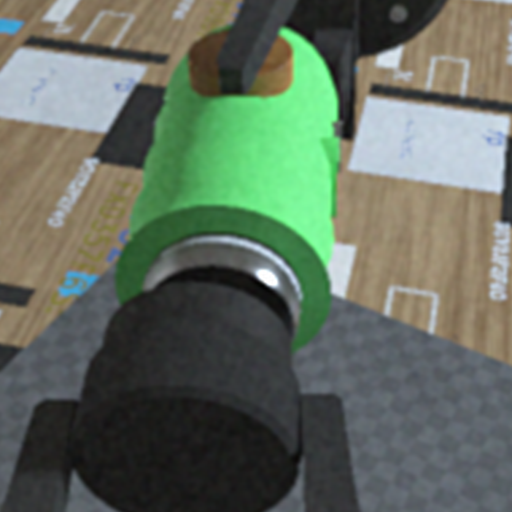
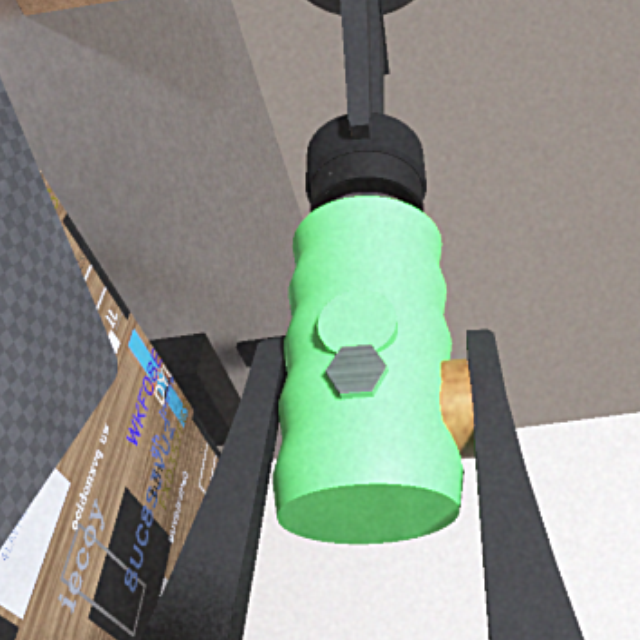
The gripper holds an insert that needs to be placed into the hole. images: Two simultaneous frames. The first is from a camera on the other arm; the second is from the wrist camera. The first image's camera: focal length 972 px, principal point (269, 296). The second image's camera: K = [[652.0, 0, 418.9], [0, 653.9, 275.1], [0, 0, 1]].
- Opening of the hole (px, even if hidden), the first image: (198, 350)
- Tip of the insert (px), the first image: (218, 323)
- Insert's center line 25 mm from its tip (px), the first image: (232, 231)
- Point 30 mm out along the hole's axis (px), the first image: (211, 235)
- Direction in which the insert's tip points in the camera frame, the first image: [-0.07, 0.67, -0.74]
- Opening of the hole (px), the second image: (367, 216)
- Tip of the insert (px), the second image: (367, 227)
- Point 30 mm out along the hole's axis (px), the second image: (370, 307)
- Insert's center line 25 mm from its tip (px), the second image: (368, 303)
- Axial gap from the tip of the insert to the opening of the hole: 6.3 mm
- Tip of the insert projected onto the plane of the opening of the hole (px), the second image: (366, 209)
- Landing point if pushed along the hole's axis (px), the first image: (215, 350)

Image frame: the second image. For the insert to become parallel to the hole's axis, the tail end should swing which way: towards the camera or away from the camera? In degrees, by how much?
2 degrees away

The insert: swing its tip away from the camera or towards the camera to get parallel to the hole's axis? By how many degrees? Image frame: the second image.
2 degrees towards

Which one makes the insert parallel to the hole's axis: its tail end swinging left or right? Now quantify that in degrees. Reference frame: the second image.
1 degree right

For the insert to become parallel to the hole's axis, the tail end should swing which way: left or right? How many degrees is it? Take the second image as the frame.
1 degree right

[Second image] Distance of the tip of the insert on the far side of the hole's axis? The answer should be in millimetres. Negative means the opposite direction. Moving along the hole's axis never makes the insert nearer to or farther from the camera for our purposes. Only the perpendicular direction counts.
-2.9

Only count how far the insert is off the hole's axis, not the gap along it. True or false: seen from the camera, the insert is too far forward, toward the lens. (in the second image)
True

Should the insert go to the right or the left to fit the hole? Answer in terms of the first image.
It should go to the left.

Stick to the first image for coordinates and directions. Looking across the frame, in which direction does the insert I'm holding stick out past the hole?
To the right.
